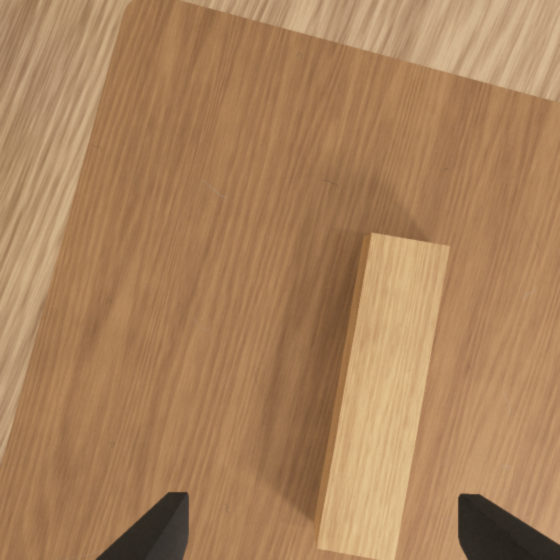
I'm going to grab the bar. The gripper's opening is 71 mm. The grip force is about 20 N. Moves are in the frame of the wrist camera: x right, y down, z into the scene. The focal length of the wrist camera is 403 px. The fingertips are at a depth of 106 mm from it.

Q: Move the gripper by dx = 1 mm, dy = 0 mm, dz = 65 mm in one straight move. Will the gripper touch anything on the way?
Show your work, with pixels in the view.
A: Path of the gripper's tip: (322, 516) to (308, 425)
Height above the table: 127 mm to 62 mm
Nothing is in the way.
Answer: No

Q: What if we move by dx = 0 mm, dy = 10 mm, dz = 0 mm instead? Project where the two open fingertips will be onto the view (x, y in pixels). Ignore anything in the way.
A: (188, 554) and (457, 556)

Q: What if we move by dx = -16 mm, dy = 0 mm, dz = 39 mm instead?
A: (169, 452) and (366, 453)
